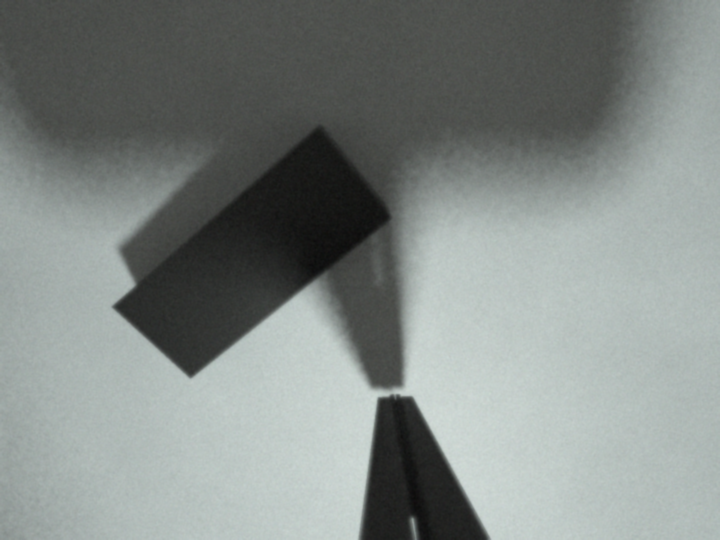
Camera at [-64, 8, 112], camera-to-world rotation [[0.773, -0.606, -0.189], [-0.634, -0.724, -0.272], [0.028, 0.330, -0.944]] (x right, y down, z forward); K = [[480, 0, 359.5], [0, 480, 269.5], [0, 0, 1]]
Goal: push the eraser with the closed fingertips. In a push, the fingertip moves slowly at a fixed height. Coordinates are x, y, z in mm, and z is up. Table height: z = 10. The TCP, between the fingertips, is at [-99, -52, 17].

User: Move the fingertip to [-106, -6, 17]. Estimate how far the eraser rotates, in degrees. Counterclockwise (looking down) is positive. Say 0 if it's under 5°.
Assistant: -25

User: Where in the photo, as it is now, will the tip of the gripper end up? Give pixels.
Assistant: [237, 289]

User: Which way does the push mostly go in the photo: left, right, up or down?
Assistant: left

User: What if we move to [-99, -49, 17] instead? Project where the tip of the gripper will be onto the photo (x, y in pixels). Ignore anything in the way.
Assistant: [387, 402]

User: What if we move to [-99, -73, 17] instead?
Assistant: [447, 465]

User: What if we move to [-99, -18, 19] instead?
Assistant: [296, 313]
